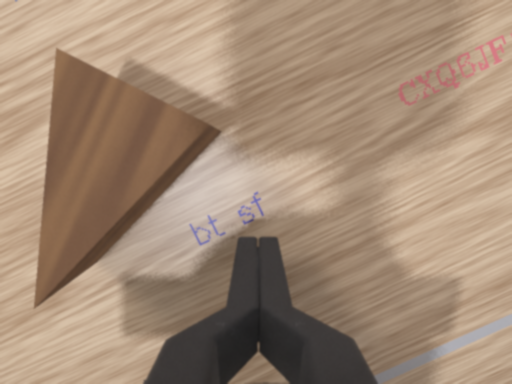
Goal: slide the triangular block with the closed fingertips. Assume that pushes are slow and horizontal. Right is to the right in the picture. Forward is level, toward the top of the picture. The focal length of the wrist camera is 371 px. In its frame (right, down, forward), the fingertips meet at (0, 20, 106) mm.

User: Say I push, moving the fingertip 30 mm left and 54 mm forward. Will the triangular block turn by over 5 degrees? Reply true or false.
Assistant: true

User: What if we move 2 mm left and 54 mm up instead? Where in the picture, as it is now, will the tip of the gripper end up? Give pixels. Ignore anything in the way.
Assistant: (252, 378)

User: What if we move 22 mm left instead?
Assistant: (182, 261)

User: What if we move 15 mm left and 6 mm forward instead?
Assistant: (204, 242)
